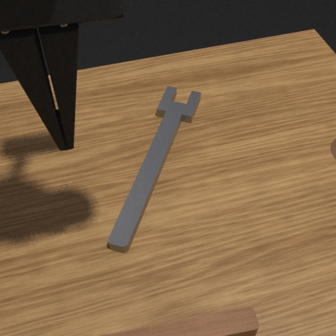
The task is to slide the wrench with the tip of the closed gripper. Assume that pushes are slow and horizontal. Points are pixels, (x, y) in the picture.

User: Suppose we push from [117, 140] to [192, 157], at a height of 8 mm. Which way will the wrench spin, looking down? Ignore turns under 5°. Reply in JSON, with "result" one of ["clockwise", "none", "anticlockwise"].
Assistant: {"result": "clockwise"}
